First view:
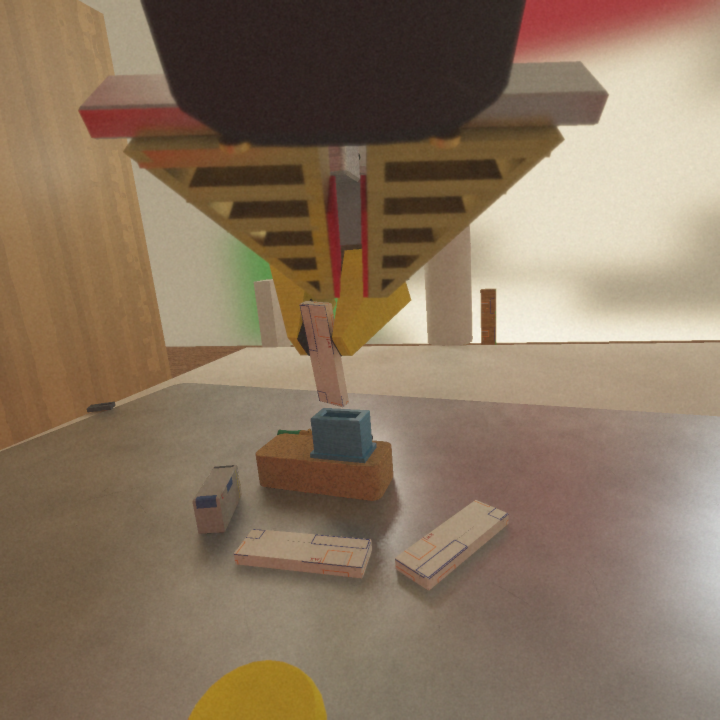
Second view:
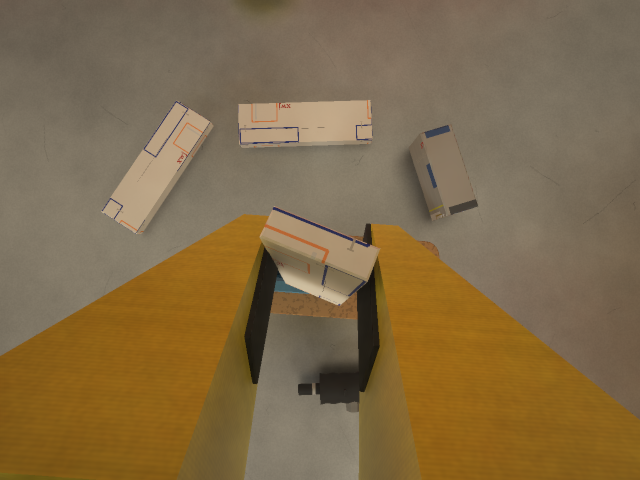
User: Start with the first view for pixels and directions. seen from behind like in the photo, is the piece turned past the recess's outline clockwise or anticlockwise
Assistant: clockwise
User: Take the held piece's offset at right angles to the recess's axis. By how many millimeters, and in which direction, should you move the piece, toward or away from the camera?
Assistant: 8.0 mm toward the camera
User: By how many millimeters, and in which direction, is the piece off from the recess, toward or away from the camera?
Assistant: 8.0 mm away from the camera
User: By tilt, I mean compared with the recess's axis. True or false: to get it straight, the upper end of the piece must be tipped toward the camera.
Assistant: False
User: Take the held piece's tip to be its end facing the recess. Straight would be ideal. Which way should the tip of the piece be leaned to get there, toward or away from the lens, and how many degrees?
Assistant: Toward the lens, 10°
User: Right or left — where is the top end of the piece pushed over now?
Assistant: It is pushed over to the left.
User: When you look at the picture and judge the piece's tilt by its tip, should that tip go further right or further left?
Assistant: The tip should go further left.
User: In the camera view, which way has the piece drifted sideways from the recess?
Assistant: To the left
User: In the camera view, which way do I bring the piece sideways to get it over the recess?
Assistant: To the right
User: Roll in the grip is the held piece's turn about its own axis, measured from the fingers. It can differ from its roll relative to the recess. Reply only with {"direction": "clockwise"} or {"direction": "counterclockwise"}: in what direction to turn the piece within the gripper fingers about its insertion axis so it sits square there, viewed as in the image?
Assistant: {"direction": "counterclockwise"}
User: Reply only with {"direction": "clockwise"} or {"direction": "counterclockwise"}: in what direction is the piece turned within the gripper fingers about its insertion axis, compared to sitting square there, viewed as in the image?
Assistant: {"direction": "clockwise"}
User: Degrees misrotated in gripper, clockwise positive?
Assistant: +18°
